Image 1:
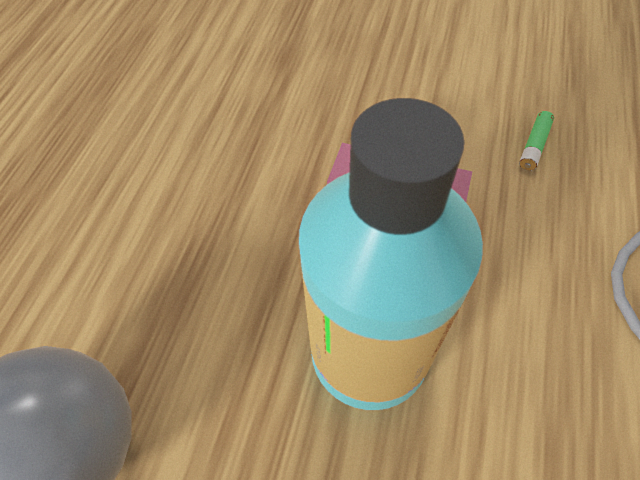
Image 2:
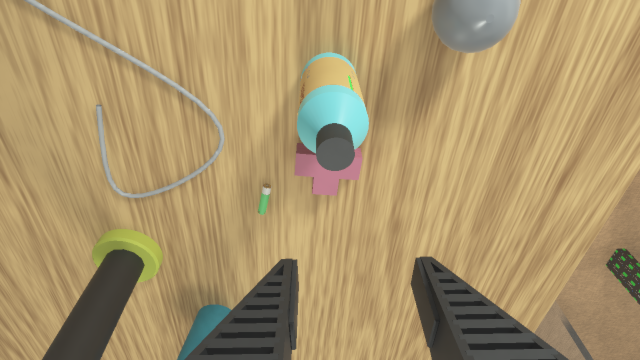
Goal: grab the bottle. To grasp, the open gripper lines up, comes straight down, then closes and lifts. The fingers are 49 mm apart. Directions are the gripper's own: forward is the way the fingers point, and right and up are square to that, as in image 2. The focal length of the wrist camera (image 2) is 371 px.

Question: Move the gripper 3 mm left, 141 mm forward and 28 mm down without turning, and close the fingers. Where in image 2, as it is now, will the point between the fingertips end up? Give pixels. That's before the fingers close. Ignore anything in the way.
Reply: [333, 157]

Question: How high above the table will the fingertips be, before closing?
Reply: 137 mm

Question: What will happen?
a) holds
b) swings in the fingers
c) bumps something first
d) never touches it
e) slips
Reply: a

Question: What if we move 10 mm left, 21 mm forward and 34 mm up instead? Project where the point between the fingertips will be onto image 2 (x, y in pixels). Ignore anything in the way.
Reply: [331, 178]

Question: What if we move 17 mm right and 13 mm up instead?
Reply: [398, 248]

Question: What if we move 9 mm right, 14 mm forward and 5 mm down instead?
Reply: [371, 255]

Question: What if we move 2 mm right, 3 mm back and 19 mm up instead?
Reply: [362, 244]

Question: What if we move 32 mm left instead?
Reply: [281, 272]

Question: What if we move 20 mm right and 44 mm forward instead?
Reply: [386, 206]

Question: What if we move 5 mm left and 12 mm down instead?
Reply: [343, 289]

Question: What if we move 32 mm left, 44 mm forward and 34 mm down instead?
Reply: [290, 254]
